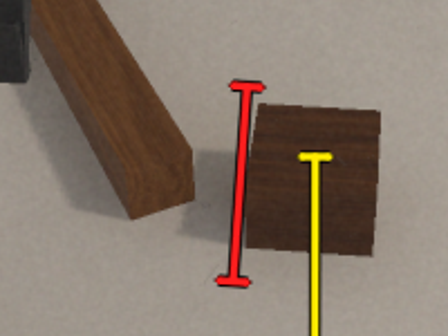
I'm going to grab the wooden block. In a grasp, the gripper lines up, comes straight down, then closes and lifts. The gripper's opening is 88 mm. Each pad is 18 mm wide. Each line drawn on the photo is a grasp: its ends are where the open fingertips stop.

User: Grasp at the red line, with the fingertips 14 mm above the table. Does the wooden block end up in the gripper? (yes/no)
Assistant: yes
